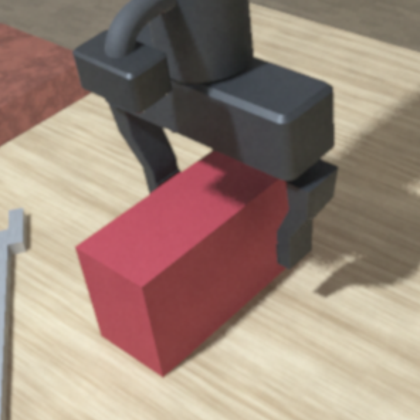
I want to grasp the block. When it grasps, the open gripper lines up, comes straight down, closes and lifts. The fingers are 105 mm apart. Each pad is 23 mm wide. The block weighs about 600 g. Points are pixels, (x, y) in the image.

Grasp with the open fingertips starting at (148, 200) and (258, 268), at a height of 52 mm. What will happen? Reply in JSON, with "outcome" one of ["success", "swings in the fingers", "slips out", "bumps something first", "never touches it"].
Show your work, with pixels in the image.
Way in: clear.
The fingers overlap it by 26 mm from their tips.
Width at the pads: 59 mm
Once gripped, the pads press on it head-on.
Weight: about 600 g
Center of mass: (202, 247), 1 mm horizontally from the middle of where it's gripped
The pads can hold that.
Answer: {"outcome": "success"}
